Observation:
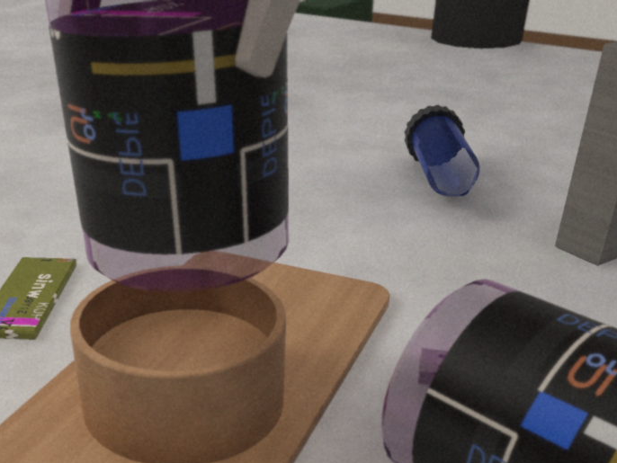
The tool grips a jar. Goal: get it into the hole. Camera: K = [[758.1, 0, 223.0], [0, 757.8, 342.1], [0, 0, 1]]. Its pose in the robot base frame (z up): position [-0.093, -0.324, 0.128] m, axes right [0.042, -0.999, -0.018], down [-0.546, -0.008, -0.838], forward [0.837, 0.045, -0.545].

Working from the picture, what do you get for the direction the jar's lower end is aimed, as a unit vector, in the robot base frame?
[-0.03, -0.04, -1.00]
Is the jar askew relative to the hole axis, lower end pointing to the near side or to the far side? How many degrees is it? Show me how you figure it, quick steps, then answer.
Lower end at (188, 249)
50 mm back along its center line: (169, 25)
If it were straight, that would be at (177, 26)
The difference has a component of 1.6 px to the far side
At about 0.95 px/mm, that's 1.6 / 0.95 = 1.7 mm
Its back end leans asin(1.7 / 50) = 2° that way, so its lower end points to the near side
So: 2° to the near side
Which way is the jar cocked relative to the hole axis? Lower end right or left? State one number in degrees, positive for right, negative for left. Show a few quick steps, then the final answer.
Lower end at (188, 249)
50 mm back along its center line: (169, 25)
If it were straight, that would be at (177, 26)
The difference has a component of 8.5 px left
At about 4.92 px/mm, that's 8.5 / 4.92 = 1.7 mm
Its back end leans asin(1.7 / 50) = 2° that way, so its lower end points right
So: 2
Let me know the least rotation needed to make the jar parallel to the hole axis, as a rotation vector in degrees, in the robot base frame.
[2, -2, 0]
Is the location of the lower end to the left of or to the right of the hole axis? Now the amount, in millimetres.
3.2 mm right
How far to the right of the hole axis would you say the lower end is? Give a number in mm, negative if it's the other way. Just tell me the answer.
3.2
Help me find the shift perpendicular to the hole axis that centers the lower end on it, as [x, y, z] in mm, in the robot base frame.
[-1.0, 3.2, 0.0]
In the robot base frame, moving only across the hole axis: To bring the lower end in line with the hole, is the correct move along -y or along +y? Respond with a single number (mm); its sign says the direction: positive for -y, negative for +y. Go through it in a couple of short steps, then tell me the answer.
Move right ≈ -3.2 mm, along [0.11, -0.99, 0.00]
Move to the far side ≈ -0.6 mm, along [0.99, 0.11, 0.00]
y: -3.2 × -0.99 + -0.6 × 0.11 = 3.1 mm
So: -3.1
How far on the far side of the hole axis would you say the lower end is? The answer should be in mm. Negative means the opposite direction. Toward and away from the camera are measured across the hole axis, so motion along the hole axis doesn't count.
0.6
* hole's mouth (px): (178, 314)
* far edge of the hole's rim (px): (176, 268)
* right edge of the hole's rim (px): (275, 309)
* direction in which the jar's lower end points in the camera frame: [0.05, 0.85, 0.52]
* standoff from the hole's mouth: 17.4 mm
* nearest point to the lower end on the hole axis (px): (174, 251)
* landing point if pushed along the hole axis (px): (191, 312)
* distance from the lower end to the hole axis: 3.3 mm
